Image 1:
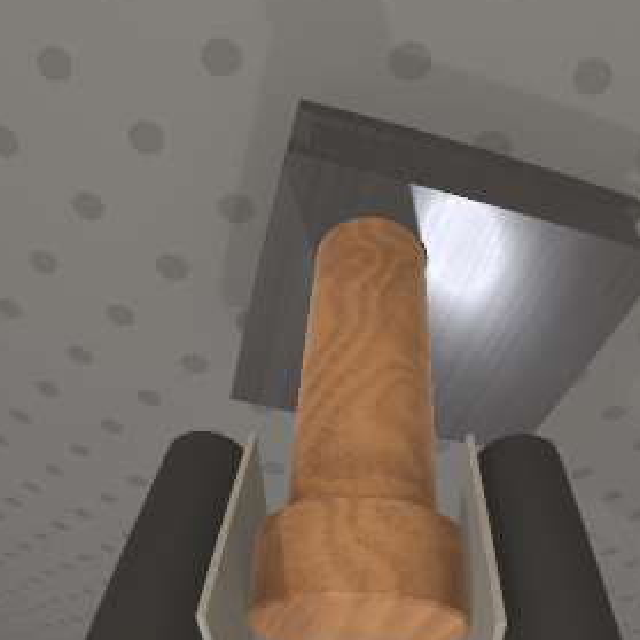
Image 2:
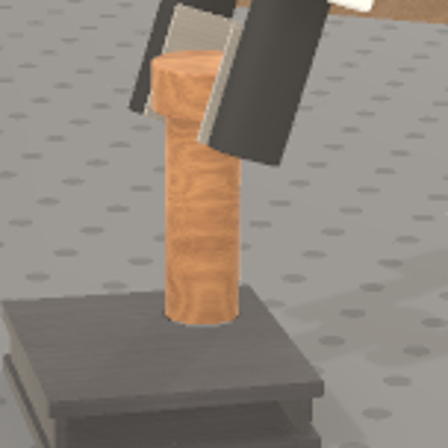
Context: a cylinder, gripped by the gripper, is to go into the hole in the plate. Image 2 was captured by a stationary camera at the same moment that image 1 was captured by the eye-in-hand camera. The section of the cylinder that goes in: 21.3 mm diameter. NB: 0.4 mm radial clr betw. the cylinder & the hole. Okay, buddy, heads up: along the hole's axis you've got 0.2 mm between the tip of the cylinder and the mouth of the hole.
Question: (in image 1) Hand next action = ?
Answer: It's lined up and straight, so slide it straight in.
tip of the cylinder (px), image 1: x=370, y=260
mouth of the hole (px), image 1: x=371, y=260
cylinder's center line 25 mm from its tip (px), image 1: x=367, y=356
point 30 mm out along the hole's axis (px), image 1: x=368, y=379
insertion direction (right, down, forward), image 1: [0.01, -0.67, 0.74]
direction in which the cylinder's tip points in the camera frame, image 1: [0.01, -0.67, 0.74]
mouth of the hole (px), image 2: x=201, y=313
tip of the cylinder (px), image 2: x=201, y=312
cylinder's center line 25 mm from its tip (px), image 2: x=202, y=228
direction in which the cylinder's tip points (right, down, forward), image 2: [-0.02, 0.91, 0.42]
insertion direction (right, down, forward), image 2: [-0.02, 0.91, 0.42]
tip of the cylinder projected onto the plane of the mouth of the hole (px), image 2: x=201, y=312
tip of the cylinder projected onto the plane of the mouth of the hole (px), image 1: x=370, y=259
